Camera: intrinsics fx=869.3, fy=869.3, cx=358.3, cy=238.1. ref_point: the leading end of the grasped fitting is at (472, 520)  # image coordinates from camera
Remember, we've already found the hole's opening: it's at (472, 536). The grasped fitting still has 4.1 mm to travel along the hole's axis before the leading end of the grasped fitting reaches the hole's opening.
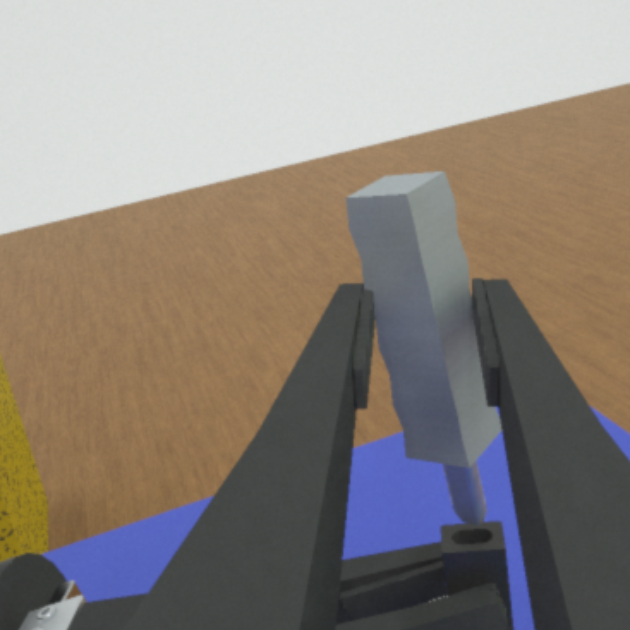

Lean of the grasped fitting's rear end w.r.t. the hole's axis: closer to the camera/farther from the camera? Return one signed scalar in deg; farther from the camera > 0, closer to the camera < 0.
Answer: 1

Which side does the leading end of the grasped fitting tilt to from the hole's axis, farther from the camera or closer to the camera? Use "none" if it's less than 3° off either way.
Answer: none

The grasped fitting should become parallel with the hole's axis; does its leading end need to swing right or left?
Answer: Left

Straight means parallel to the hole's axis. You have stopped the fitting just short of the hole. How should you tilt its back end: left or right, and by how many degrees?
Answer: Right, 6°

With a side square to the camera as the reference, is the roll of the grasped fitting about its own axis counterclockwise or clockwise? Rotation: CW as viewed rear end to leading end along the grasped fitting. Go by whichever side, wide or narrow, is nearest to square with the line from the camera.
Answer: Clockwise

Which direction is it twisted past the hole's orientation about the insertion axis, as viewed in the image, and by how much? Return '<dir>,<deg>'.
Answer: clockwise,32

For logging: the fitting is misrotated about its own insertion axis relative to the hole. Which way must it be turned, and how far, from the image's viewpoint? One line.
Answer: counterclockwise 32 degrees

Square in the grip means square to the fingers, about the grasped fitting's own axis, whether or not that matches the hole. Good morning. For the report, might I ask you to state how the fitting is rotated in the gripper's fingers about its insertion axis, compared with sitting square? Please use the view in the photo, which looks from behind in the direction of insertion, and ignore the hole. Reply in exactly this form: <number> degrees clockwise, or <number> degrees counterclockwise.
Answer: 32 degrees clockwise

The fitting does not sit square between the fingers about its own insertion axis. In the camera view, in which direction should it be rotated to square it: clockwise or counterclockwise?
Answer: Counterclockwise
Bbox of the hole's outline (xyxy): [451, 528, 493, 544]
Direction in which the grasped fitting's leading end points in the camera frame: [0.23, 0.94, 0.27]
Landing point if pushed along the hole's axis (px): (474, 536)
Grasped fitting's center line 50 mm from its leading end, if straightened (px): (448, 302)
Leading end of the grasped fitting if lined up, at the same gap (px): (470, 520)
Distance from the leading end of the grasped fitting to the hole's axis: 0.4 mm
